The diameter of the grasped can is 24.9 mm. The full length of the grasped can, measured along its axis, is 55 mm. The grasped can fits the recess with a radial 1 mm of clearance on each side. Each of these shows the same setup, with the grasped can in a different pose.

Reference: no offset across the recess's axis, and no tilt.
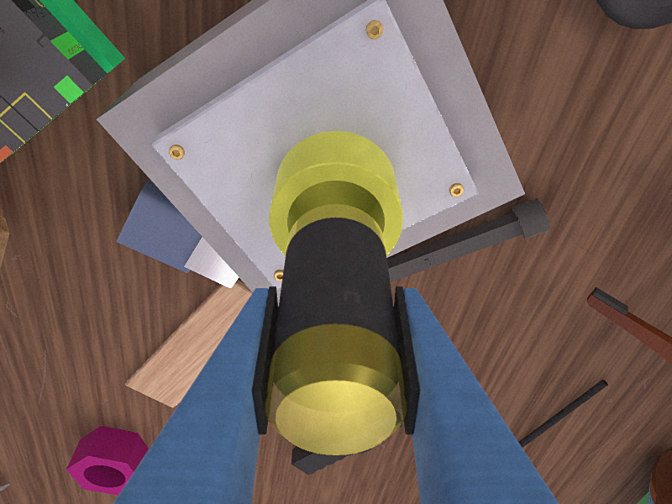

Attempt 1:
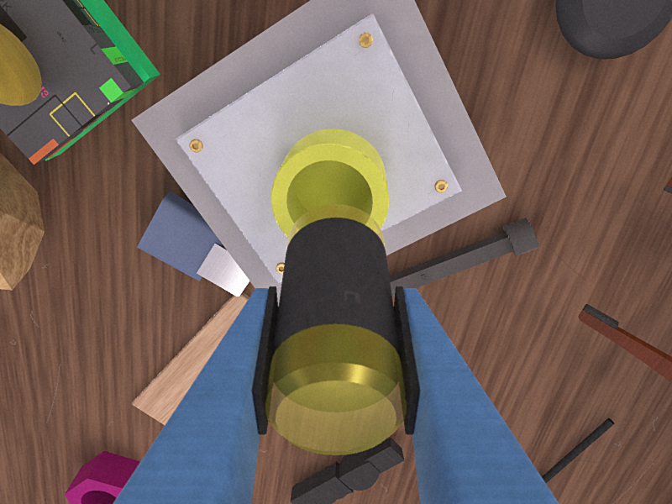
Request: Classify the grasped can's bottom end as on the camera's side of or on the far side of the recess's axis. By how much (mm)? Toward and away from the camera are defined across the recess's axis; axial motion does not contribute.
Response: 0.2 mm to the far side
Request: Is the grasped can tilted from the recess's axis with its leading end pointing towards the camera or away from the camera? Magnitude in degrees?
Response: 10° towards

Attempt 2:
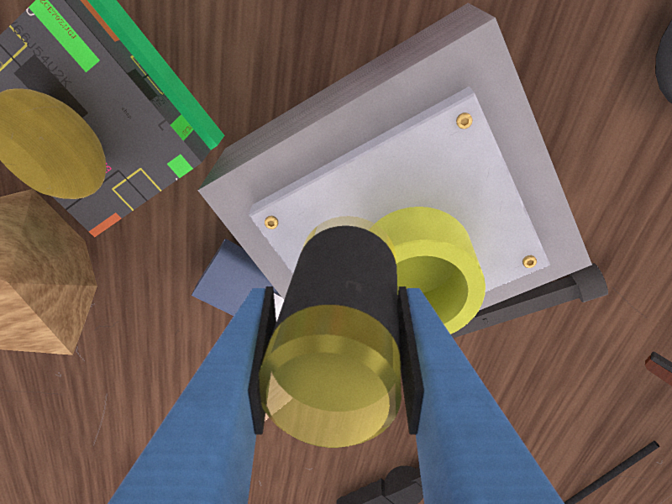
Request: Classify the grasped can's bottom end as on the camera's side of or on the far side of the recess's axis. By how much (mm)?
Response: 19.7 mm to the camera's side
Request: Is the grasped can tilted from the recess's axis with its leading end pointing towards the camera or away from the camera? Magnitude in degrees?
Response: 6° away

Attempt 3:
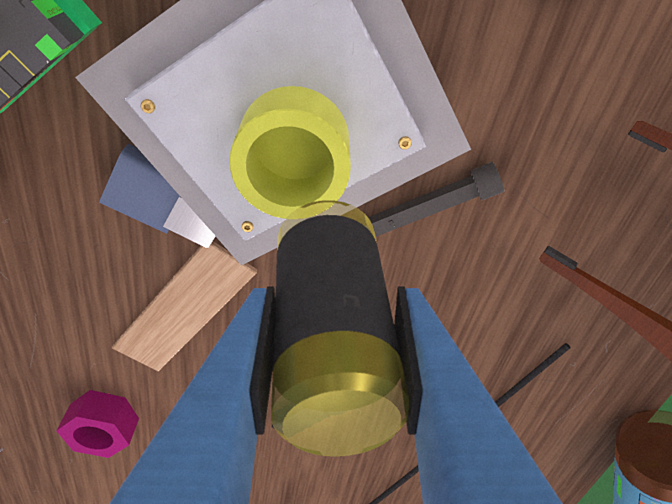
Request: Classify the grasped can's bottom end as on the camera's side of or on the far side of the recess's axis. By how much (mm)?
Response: 2.8 mm to the far side
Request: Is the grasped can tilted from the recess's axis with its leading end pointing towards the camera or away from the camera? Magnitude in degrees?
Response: 3° towards

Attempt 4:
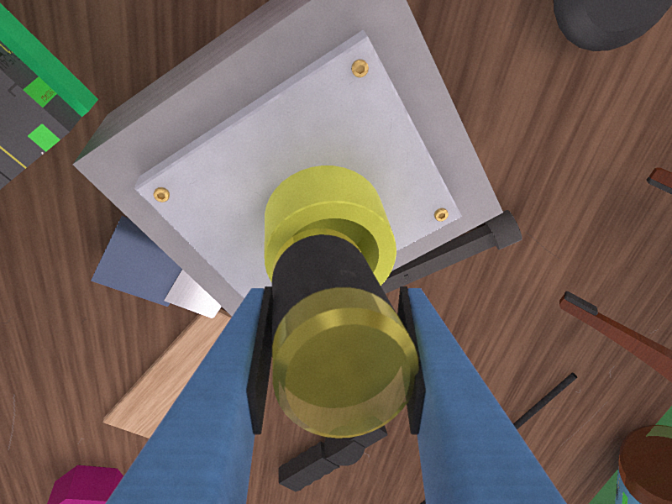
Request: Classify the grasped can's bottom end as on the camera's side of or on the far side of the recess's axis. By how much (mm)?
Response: 0.7 mm to the camera's side
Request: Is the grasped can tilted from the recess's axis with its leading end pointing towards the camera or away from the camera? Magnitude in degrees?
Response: 18° away

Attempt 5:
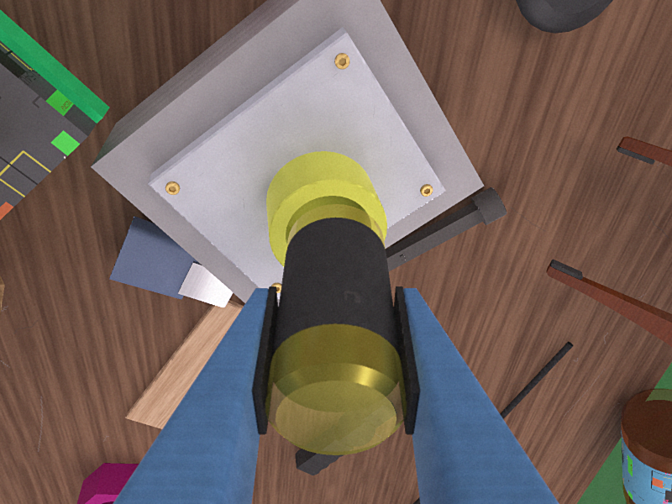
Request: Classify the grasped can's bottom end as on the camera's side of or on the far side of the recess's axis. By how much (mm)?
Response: 11.2 mm to the camera's side

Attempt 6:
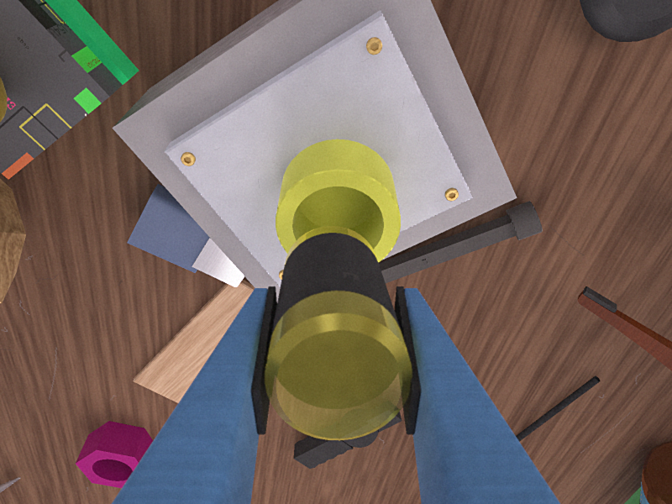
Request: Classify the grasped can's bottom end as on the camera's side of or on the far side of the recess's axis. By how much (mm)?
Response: 2.0 mm to the far side
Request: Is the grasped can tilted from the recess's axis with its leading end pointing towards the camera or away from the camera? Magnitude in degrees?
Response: 17° away

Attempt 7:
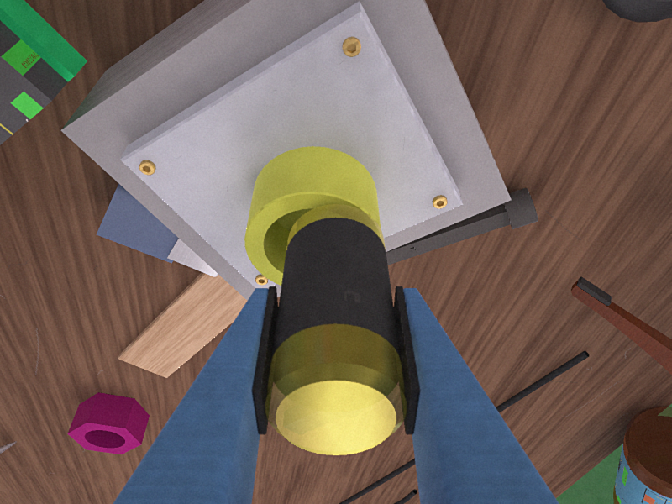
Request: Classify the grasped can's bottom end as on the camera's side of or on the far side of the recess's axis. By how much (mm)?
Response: 3.9 mm to the camera's side
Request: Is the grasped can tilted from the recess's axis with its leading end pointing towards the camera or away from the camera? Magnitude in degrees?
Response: 8° away
